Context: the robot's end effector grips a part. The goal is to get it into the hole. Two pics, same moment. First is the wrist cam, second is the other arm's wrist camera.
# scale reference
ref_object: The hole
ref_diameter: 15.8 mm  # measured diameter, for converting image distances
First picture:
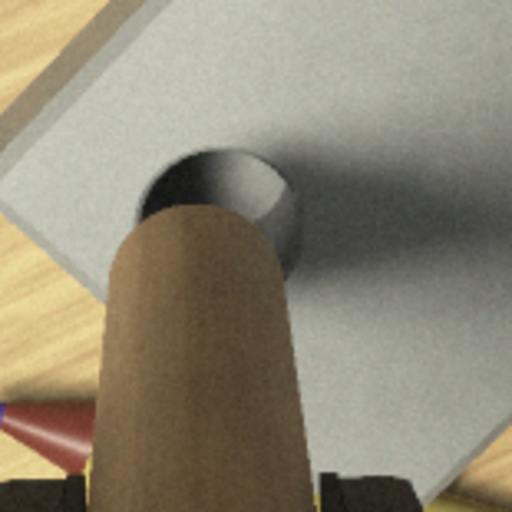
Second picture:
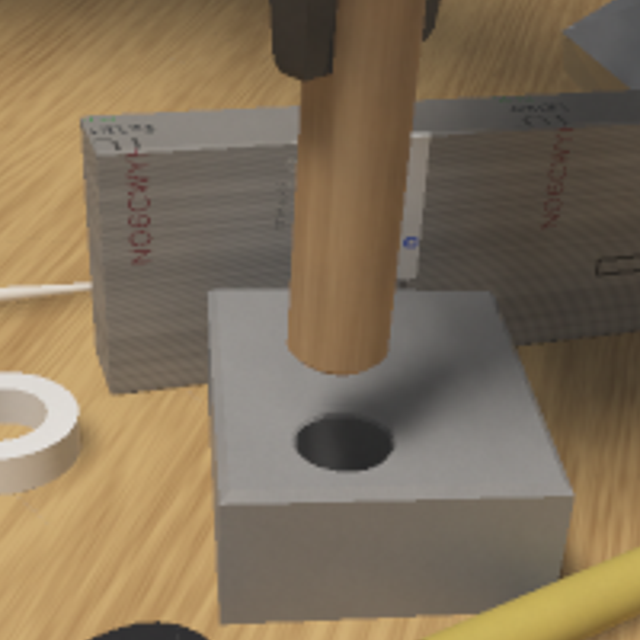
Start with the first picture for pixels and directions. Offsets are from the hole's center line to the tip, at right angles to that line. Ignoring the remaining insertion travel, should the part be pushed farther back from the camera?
Yes.

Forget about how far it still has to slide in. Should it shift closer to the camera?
No

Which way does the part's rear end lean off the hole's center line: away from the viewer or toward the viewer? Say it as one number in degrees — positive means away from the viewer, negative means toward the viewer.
1

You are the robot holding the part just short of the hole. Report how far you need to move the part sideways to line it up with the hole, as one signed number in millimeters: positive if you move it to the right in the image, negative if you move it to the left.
+2 mm

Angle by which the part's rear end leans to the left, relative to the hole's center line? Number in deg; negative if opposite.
0

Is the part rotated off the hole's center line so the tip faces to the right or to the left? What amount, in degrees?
0 degrees
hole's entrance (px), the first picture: [219, 229]
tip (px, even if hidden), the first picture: [195, 282]
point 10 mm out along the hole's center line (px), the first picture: [220, 261]
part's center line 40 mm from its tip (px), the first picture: [200, 476]
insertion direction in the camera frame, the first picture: [0.00, -0.23, 0.97]
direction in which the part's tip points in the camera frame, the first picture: [-0.01, -0.25, 0.97]
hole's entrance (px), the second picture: [343, 441]
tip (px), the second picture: [337, 353]
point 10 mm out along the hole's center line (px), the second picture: [347, 389]
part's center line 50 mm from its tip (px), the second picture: [363, 30]
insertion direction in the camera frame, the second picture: [-0.10, 0.80, 0.59]
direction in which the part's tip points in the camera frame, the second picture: [-0.12, 0.80, 0.59]
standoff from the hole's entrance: 18 mm
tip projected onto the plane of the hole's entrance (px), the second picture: [331, 445]
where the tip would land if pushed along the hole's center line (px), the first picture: [195, 223]

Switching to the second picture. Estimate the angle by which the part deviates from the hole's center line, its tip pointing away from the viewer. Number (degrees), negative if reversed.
0
